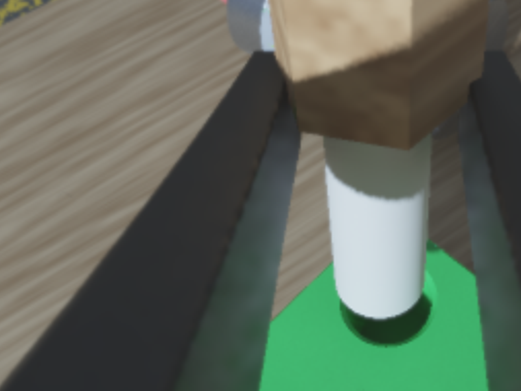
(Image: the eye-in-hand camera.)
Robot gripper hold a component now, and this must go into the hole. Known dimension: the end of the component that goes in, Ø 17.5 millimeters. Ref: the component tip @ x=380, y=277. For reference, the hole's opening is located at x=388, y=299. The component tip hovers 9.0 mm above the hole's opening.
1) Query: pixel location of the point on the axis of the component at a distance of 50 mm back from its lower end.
x=376, y=100
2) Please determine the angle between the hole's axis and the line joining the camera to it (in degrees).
25 degrees
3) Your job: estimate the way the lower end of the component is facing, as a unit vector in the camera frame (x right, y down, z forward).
[0.00, 0.70, 0.71]
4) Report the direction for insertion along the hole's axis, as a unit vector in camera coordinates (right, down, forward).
[0.06, 0.61, 0.79]
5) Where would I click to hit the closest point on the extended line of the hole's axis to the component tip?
x=385, y=280
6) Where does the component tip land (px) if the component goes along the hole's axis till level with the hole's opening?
x=383, y=297
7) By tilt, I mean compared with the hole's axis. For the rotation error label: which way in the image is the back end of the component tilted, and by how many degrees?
Right, 4°
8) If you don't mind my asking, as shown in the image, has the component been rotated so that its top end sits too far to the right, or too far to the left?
Its top end sits 4° too far to the right.
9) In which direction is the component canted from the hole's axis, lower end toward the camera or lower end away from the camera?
toward
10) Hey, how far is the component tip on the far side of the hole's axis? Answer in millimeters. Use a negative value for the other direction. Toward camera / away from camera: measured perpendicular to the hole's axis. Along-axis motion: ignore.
+0.6
